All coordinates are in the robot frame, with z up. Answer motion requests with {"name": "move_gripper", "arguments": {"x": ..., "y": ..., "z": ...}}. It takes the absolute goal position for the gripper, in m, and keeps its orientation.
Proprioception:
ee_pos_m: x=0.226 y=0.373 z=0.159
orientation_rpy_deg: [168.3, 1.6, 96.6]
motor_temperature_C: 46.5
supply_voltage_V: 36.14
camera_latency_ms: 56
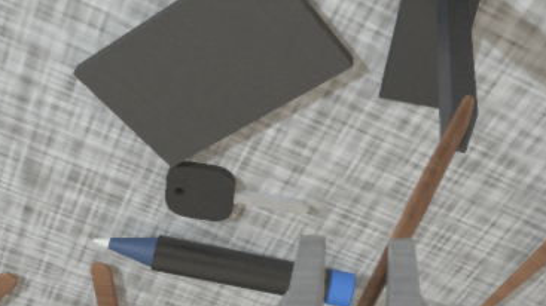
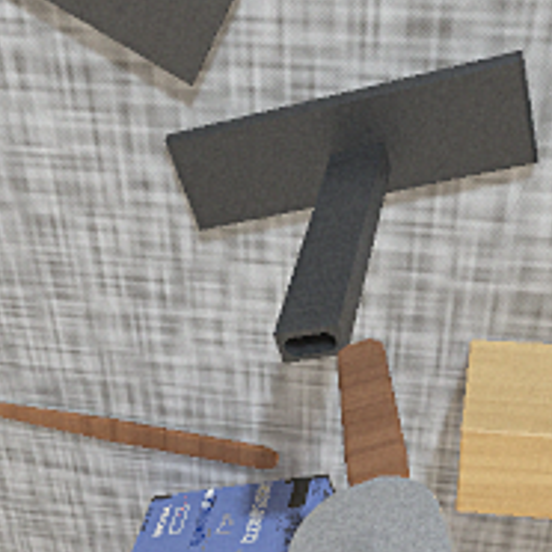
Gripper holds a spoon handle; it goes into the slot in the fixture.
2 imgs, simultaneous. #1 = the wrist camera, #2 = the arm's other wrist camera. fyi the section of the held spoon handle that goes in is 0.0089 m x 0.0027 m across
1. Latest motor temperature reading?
46.5 C
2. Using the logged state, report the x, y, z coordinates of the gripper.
x=0.226 y=0.373 z=0.159
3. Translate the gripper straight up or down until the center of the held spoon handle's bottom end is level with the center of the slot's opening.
{"name": "move_gripper", "arguments": {"x": 0.226, "y": 0.373, "z": 0.156}}
